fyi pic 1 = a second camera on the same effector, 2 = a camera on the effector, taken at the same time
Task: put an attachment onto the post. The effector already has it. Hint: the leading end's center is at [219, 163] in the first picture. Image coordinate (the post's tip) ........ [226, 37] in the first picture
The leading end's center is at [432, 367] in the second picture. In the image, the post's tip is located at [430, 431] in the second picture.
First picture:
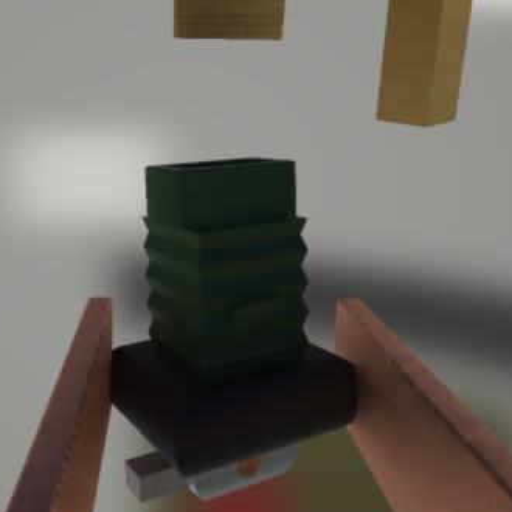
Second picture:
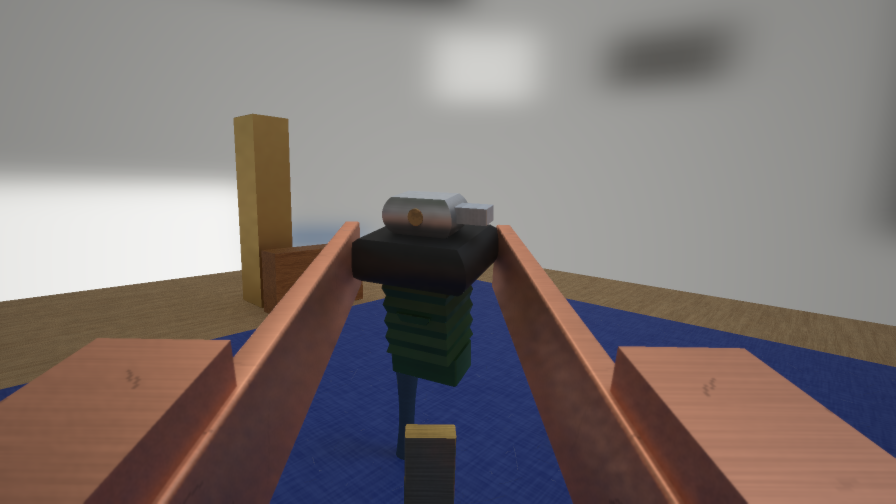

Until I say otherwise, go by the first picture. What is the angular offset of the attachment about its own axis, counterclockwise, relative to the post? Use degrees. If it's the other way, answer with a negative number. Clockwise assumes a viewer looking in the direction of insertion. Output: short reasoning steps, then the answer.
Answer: Across its leading end, its midline runs from [159, 168] to [274, 158]
Matched to the post, that would run from [153, 166] to [285, 160]
So it's rolled about 26° clockwise
Final answer: -26
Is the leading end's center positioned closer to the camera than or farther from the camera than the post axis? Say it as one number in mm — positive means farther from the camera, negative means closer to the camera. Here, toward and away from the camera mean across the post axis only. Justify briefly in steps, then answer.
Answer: The first picture: leading end at [219, 163], post at [226, 37]
The second picture: leading end at [432, 367], post at [430, 431]
Let g be the gap along the axis, d the offset away from the first picture's camera, and s the offset to the right in the first picture
s ≈ -0.3 mm
In the first picture it looks 20.1 mm out along the axis: 1.0 g - 0.05 d = 20.1
In the second picture it looks 18.5 mm out along the axis: 0.85 g + 0.53 d - 0.06 s = 18.5
Solving: g = 20.2 mm, d = 2.4 mm
Final answer: +2.4
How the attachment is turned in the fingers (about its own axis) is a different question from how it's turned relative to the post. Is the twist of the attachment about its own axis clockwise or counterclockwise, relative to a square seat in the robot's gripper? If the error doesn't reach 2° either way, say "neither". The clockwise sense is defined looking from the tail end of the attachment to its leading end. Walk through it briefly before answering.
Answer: Across its leading end, its midline runs from [159, 168] to [274, 158]
Square in the fingers, that would run from [153, 166] to [285, 160]
So it's rolled about 26° clockwise
Final answer: Clockwise
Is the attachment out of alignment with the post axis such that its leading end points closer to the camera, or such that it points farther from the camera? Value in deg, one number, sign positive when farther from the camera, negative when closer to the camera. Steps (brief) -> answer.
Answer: Leading end at [219, 163]
50 mm back along its center line: [229, 444]
If it were straight, that would be at [210, 421]
The difference has a component of 25.5 px closer to the camera
At about 3.42 px/mm, that's 25.5 / 3.42 = 7.5 mm
Its tail end leans asin(7.5 / 50) = 9° that way, so its leading end points farther from the camera
Final answer: +9
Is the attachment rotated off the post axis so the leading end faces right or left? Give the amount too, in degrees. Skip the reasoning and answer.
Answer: Left, 4°
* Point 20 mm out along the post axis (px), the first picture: [221, 165]
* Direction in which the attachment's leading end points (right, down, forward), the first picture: [-0.04, -0.99, -0.15]
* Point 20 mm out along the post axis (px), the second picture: [431, 372]
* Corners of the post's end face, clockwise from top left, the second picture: [405, 424], [455, 424], [456, 438], [404, 437]
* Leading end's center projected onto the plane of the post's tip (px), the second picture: [430, 426]
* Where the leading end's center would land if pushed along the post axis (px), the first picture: [224, 37]
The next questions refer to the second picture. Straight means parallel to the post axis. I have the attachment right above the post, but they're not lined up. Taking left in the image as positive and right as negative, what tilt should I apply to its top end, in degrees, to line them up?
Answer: -3°
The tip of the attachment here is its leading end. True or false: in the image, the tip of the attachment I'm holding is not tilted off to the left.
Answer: True
